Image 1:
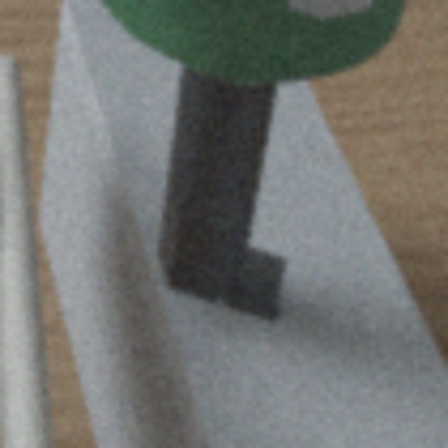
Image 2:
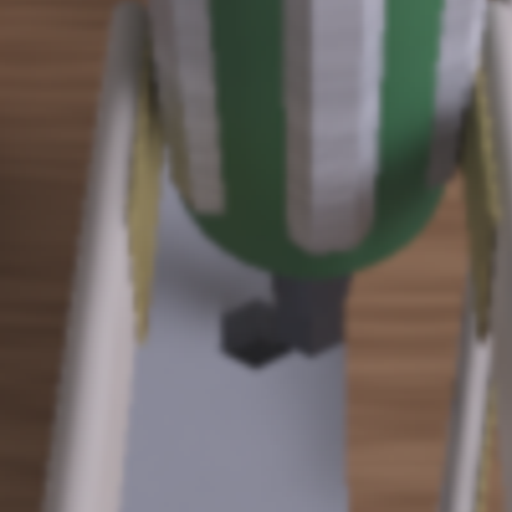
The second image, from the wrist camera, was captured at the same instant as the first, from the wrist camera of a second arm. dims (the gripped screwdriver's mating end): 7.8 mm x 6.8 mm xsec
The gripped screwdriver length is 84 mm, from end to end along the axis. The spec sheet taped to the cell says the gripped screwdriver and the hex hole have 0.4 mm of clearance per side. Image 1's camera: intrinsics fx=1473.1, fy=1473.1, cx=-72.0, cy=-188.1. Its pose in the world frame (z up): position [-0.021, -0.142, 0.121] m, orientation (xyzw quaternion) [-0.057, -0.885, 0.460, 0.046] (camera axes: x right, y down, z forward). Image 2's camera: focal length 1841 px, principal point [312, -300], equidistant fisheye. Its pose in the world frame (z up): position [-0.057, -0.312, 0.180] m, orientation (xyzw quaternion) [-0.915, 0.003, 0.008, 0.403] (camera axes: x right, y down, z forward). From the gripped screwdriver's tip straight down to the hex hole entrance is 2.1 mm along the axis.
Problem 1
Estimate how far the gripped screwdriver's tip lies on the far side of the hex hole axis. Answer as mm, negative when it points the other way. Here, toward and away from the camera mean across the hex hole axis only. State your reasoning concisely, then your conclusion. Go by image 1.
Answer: Image 1: tip at [198, 271], hex hole at [257, 282]
Image 2: tip at [311, 326], hex hole at [256, 333]
Let g be the gap along the axis, d the offset away from image 1's camera, and s the offset to the right in image 1
s ≈ -5.2 mm
In image 1 it looks -0.6 mm out along the axis: 0.64 g + 0.77 d + 0.02 s = -0.6
In image 2 it looks 0.3 mm out along the axis: 0.47 g - 0.74 d + 0.49 s = 0.3
Solving: g = 2.2 mm, d = -2.5 mm
=> -2.5
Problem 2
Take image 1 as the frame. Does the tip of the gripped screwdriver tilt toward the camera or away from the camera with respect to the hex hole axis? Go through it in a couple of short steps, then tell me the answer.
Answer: Tip at [198, 271]
30 mm back along its center line: [239, 15]
If it were straight, that would be at [250, 25]
The difference has a component of 7.1 px away from the camera
At about 8.43 px/mm, that's 7.1 / 8.43 = 0.8 mm
Its upper end leans asin(0.8 / 30) = 2° that way, so its tip points toward the camera
=> toward
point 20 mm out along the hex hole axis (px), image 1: [294, 129]
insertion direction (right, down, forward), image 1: [-0.03, 0.82, 0.57]
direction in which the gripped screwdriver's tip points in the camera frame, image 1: [-0.01, 0.84, 0.54]
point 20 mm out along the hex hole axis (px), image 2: [247, 235]
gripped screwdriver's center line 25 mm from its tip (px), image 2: [311, 207]
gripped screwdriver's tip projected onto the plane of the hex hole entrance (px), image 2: [311, 336]
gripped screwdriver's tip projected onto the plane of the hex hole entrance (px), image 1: [195, 285]
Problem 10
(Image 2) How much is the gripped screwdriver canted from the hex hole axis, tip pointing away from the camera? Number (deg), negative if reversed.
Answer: 2
